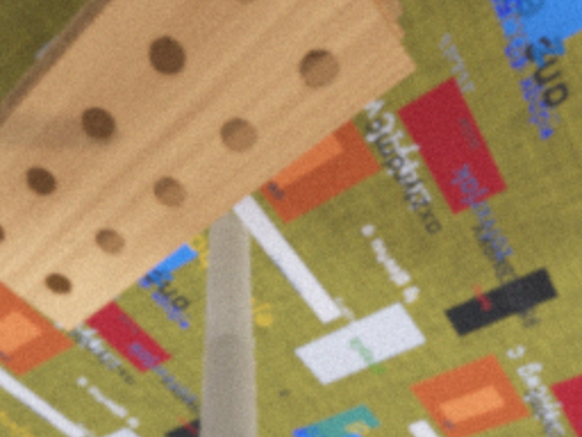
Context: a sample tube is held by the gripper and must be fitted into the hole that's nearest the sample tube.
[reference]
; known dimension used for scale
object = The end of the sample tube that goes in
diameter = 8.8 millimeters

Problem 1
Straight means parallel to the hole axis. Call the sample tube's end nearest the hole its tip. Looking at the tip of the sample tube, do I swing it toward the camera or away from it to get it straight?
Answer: Toward
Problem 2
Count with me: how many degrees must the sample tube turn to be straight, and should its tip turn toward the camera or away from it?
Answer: 3 degrees, toward the camera.
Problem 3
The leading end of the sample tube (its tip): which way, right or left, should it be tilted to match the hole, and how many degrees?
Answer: Right, 4°
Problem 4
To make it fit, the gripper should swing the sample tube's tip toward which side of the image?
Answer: Right
